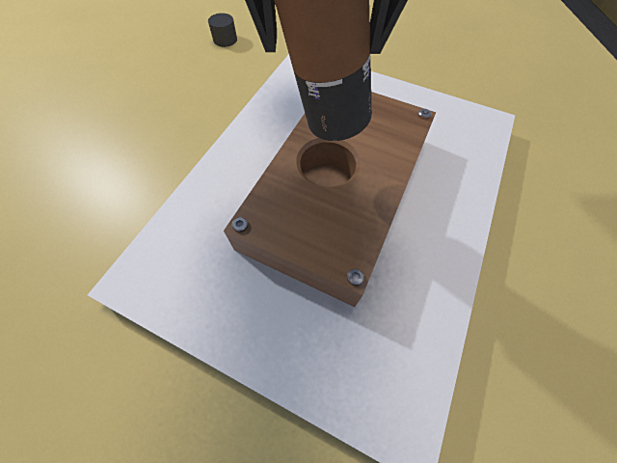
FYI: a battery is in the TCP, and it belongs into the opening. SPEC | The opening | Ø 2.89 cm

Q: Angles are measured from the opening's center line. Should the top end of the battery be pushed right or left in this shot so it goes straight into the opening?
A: Right.
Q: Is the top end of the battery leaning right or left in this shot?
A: Left.
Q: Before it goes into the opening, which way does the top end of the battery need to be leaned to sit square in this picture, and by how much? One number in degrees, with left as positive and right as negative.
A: -13°
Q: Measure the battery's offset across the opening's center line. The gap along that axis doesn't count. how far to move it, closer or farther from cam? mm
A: farther, 3.6 mm
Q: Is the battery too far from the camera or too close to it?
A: Too close to the camera, by 3.6 mm.
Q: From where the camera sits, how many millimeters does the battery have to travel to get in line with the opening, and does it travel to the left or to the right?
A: 2.6 mm, to the left
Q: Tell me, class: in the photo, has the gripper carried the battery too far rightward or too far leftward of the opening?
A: It has carried it too far rightward.
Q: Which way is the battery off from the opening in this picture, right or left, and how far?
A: Right, 2.6 mm
